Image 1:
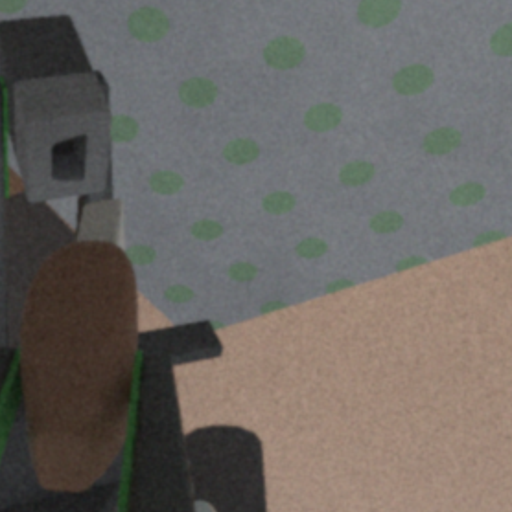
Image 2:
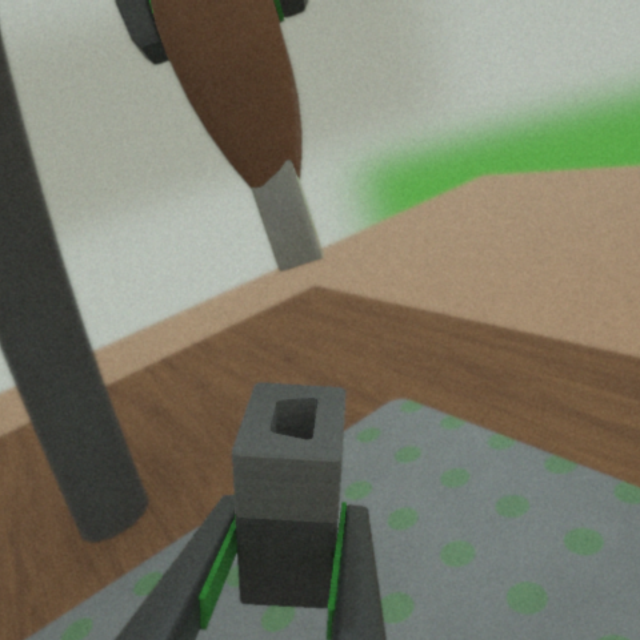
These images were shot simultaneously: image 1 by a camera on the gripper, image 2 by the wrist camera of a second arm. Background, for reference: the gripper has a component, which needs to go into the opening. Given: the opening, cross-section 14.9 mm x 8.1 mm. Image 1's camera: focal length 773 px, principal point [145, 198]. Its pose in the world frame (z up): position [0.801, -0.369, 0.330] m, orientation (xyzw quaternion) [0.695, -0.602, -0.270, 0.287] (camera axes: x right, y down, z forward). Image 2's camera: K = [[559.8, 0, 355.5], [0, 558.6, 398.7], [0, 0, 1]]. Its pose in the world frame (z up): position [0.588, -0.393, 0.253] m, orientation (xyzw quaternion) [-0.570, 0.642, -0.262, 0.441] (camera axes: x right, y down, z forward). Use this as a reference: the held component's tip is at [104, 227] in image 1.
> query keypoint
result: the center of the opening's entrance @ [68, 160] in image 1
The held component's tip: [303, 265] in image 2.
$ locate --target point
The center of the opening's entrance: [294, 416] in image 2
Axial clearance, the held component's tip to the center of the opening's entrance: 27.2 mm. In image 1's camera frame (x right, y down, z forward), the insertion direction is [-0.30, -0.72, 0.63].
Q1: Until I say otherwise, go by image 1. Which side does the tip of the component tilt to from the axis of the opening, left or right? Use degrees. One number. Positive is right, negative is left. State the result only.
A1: +16
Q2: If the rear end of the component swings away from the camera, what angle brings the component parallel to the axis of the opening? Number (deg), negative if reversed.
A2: +21
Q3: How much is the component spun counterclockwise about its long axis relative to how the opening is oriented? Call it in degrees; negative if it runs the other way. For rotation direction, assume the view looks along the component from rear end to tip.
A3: +3
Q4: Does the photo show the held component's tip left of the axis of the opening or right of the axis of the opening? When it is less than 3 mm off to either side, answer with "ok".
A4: ok
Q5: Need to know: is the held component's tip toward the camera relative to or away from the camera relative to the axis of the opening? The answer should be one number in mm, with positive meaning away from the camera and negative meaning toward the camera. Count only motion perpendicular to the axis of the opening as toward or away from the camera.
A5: -6.9
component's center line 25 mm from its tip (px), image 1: [90, 308]
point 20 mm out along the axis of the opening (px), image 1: [91, 224]
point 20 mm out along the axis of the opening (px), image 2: [296, 318]
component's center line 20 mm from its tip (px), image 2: [264, 148]
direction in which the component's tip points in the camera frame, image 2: [0.30, 0.92, 0.23]
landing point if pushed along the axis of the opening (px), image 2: [300, 397]
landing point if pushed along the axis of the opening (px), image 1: [71, 136]
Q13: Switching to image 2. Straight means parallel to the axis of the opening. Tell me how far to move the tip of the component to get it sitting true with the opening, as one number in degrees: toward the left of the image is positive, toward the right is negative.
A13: 20°
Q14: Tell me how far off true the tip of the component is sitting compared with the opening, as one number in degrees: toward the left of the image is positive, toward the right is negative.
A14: -20°
